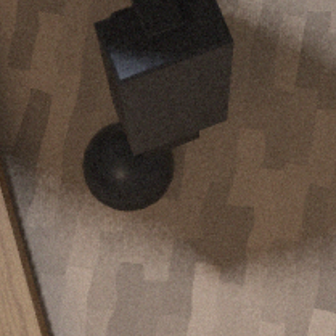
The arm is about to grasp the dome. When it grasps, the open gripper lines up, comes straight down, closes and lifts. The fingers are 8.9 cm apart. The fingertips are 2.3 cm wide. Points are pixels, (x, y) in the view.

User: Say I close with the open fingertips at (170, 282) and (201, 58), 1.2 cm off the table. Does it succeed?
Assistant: No
